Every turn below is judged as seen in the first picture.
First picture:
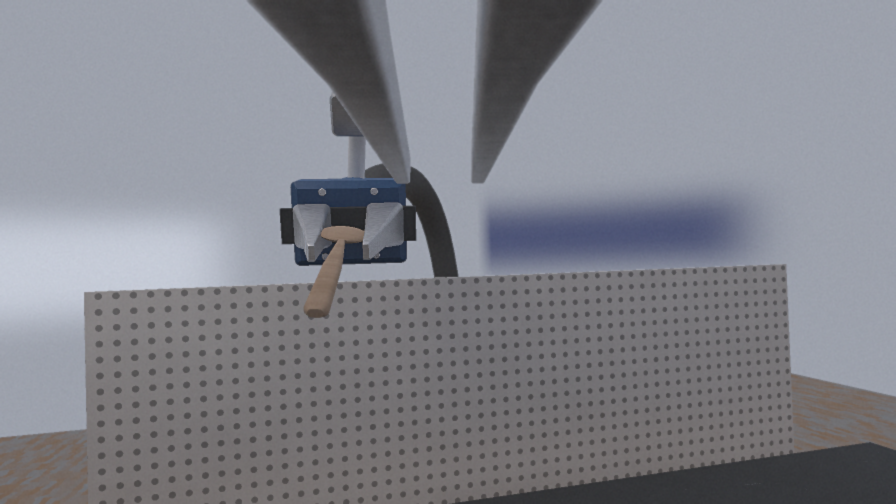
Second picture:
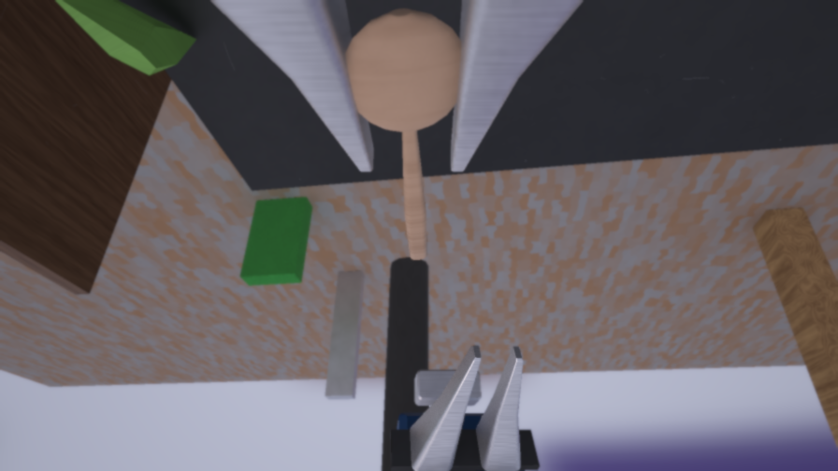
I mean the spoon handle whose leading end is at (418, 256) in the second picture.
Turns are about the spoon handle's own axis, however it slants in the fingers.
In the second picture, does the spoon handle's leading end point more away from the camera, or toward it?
Away
